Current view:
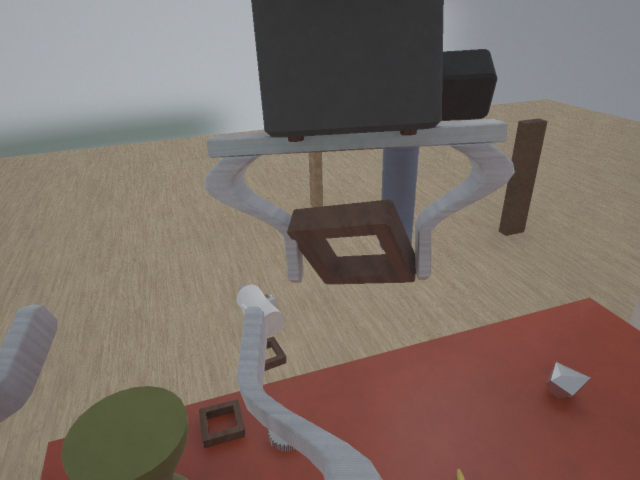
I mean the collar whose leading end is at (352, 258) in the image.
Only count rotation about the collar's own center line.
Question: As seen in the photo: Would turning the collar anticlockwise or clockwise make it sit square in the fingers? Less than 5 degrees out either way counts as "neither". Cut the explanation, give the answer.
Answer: Clockwise
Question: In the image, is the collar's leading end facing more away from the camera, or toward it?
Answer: Toward
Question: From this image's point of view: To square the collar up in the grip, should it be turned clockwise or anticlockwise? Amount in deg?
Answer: Clockwise, 17 degrees
